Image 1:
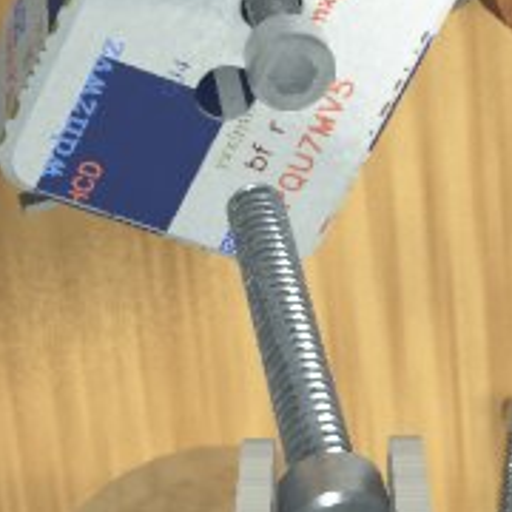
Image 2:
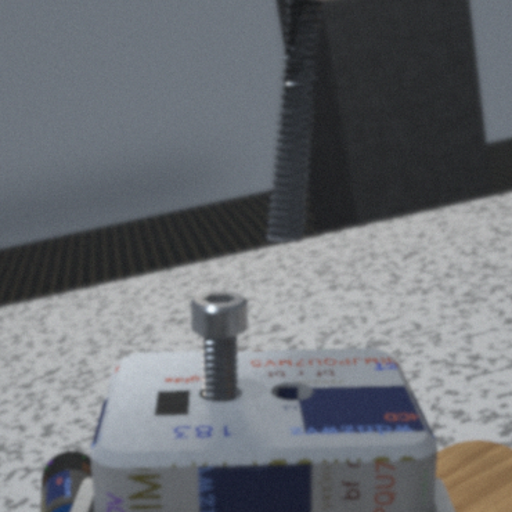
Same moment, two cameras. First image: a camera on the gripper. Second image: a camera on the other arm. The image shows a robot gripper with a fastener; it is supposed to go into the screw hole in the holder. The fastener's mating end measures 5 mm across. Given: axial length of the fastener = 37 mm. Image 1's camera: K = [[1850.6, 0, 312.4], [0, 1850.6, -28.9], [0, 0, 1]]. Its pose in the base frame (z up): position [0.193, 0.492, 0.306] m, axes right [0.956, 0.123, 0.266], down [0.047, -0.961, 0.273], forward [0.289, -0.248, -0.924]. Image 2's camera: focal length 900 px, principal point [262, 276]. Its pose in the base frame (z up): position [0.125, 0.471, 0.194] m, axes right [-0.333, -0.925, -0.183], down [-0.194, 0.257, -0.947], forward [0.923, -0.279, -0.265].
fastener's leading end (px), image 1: [254, 204]
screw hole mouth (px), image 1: [226, 93]
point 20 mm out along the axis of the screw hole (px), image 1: [252, 204]
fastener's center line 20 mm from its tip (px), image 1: [296, 368]
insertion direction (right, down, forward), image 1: [-0.15, -0.41, 0.90]
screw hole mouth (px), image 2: [292, 391]
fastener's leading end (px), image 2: [285, 239]
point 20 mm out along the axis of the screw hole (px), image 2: [293, 253]
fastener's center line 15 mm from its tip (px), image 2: [294, 124]
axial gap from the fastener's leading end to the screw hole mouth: 22.1 mm
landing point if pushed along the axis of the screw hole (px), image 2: [284, 393]
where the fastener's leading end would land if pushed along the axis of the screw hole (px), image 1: [225, 81]
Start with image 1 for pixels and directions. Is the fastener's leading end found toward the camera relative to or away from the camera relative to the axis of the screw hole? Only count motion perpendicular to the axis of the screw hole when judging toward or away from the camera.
toward
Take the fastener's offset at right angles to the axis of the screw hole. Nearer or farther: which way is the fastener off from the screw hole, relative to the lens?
Nearer
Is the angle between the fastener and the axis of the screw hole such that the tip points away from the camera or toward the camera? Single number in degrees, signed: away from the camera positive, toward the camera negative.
-6
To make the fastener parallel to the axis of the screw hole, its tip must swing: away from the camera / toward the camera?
away
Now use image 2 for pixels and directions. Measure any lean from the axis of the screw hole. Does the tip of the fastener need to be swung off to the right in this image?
Yes.
